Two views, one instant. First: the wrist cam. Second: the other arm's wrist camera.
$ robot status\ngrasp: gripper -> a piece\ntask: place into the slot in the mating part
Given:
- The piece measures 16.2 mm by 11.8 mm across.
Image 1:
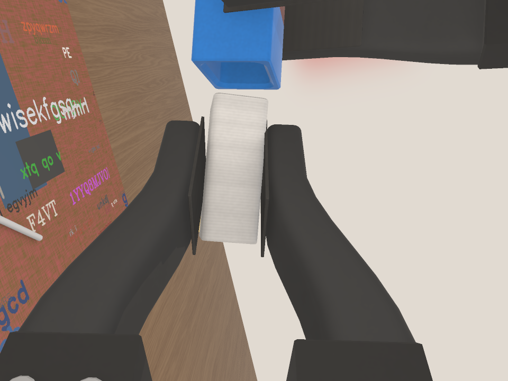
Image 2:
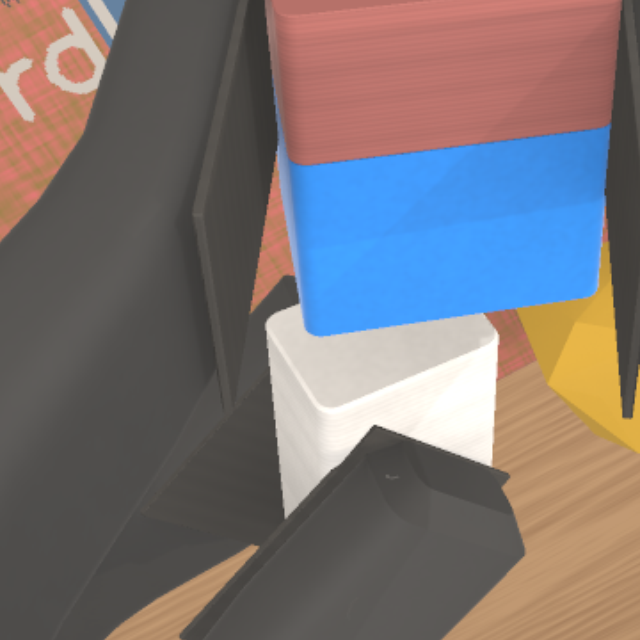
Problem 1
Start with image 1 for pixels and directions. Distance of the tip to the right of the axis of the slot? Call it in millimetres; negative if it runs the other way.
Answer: 0.0
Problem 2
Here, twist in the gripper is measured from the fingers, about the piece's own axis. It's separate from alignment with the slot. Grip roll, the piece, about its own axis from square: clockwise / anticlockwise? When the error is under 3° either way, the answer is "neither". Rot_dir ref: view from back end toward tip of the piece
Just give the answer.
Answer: Clockwise
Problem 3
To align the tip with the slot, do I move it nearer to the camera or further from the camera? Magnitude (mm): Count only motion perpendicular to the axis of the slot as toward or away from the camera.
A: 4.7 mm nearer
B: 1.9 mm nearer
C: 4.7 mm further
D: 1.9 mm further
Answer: C
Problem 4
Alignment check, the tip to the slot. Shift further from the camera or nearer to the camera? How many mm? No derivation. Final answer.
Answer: Further, 4.7 mm
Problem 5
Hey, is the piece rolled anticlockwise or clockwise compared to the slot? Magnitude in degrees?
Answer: Clockwise, 18°
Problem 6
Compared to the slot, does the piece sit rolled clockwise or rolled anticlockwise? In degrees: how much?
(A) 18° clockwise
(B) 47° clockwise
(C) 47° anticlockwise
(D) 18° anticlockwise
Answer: A
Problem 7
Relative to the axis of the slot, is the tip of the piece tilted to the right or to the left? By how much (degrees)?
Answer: Right, 1°
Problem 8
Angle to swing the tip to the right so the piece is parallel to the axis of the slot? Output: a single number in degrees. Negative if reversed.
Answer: -1
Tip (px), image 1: (237,104)
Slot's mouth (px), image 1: (239,76)
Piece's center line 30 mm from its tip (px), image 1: (226,235)
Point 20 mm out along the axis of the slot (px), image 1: (234,159)
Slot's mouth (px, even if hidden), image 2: (434,240)
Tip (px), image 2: (382,328)
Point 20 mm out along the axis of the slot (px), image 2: (436,408)
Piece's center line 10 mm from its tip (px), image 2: (384,408)
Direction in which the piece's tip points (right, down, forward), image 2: [0.04, -0.74, -0.67]
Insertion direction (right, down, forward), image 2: [0.02, -0.75, -0.66]
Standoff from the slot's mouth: 7.9 mm
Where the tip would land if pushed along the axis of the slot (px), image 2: (378,257)
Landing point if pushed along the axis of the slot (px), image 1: (239,70)
